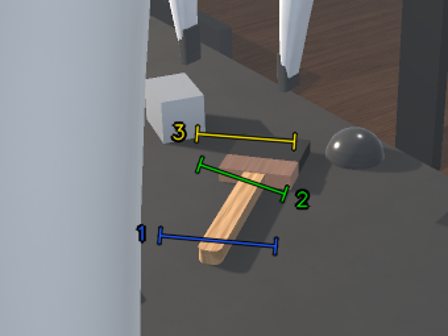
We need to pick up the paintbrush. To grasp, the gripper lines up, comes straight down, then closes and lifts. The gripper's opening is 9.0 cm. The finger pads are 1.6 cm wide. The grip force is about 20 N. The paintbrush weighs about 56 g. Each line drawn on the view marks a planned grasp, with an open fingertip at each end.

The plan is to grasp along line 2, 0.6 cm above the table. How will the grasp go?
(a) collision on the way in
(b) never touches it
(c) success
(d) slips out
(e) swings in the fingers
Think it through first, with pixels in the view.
Open fingertips: (199, 164) and (284, 193)
Way in: clear.
The fingers overlap it by 0.7 cm from their tips.
Width at the pads: 4.9 cm
Once gripped, the pads press on it about 15° from head-on.
Weight: about 56 g
Center of mass: (254, 179), 1.0 cm horizontally from the middle of where it's gripped
The pads can hold that.
Answer: c
